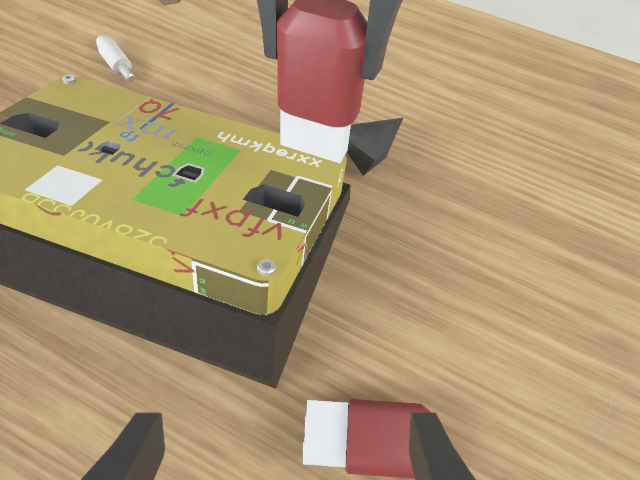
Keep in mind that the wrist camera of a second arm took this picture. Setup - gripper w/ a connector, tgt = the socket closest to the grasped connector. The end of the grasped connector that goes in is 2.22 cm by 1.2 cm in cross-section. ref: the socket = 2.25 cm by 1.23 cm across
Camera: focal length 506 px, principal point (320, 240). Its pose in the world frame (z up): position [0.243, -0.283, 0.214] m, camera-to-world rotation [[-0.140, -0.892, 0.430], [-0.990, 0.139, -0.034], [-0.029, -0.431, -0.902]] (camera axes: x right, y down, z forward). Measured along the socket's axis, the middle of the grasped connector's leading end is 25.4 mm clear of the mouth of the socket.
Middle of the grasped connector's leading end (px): (316, 143)
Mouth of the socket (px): (276, 198)
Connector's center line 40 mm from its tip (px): (323, 37)
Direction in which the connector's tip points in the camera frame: [-0.06, 0.61, 0.79]
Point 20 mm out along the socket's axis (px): (279, 154)
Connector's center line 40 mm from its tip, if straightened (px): (329, 28)
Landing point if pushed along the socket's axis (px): (309, 200)
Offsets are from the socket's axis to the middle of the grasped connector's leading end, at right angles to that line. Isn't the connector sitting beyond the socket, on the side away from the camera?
Yes
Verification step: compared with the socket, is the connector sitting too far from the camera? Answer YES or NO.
YES
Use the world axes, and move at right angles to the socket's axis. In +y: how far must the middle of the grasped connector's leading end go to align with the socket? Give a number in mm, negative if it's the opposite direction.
13
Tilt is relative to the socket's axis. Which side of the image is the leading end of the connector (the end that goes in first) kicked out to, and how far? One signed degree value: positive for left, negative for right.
-2°
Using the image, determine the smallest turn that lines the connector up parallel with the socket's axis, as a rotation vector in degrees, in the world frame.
[4, 8, 0]
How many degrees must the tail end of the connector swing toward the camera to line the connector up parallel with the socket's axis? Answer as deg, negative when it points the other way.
-9
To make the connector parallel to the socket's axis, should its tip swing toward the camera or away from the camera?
Toward
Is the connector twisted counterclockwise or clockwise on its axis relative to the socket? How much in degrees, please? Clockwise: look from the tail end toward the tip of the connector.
Clockwise, 1 degree
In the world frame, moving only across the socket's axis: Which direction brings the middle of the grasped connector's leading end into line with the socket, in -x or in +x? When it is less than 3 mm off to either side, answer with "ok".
ok
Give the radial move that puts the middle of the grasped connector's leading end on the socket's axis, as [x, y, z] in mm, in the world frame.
[1.5, 12.6, 1.9]
